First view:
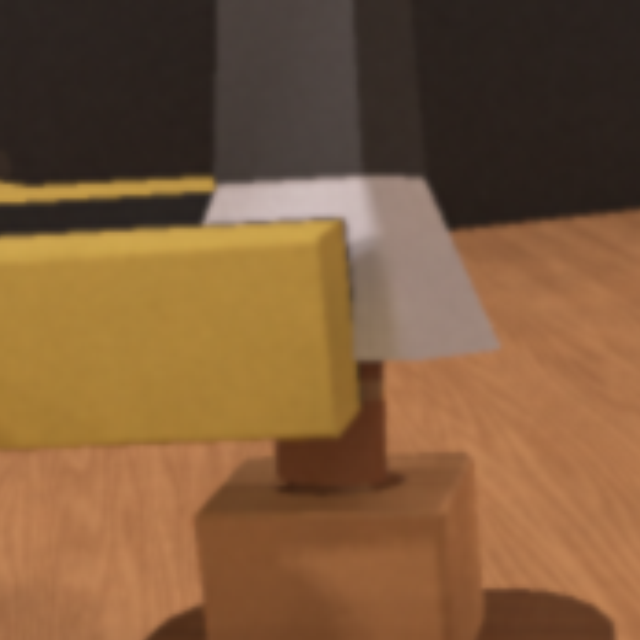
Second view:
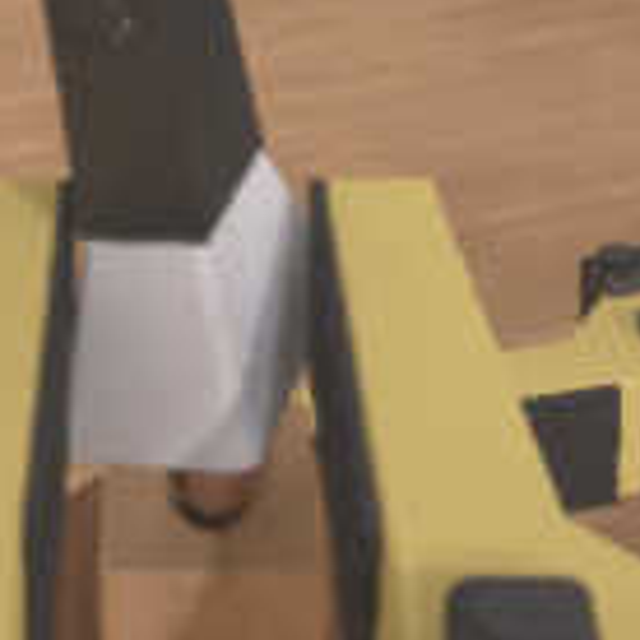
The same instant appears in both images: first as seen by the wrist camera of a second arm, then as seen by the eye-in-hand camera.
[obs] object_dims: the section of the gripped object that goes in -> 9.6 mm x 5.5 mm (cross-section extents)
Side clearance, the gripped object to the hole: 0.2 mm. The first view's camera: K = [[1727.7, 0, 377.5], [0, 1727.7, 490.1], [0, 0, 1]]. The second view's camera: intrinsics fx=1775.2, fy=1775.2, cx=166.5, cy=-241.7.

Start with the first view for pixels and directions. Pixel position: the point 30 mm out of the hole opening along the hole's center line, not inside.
(299, 88)
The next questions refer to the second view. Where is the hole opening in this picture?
(210, 479)
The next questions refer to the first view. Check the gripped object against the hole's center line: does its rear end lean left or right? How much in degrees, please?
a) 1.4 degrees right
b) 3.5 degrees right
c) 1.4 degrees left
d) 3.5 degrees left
b
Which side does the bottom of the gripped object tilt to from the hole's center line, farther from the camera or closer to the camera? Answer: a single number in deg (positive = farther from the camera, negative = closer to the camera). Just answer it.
-9.6
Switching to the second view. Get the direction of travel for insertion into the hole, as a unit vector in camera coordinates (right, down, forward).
[0.00, 0.96, 0.27]
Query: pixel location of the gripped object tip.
(230, 472)
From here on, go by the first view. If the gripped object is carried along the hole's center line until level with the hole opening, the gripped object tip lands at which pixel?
(331, 487)
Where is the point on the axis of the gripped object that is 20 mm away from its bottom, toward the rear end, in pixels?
(321, 216)
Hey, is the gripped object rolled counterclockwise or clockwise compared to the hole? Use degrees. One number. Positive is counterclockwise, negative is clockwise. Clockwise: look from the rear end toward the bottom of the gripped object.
-19.7
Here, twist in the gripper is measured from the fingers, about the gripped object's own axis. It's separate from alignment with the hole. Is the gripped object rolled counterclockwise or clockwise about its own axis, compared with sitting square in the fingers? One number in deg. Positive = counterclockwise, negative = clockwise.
-19.8
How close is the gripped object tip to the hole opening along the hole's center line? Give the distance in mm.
1 mm
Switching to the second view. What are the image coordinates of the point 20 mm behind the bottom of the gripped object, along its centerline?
(182, 224)
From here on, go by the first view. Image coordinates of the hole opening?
(337, 481)
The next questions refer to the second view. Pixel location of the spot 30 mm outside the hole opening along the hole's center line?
(213, 97)
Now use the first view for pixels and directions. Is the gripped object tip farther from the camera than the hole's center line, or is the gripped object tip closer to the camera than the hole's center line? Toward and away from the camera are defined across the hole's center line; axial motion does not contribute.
closer
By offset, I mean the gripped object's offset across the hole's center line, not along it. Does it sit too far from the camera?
No.
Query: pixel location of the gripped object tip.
(331, 479)
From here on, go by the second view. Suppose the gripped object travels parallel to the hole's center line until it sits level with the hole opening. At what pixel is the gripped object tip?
(230, 479)
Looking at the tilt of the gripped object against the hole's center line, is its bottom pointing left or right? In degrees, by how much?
10.2 degrees right
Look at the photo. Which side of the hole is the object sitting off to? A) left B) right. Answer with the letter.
B
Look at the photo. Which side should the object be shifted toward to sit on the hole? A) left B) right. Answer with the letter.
A
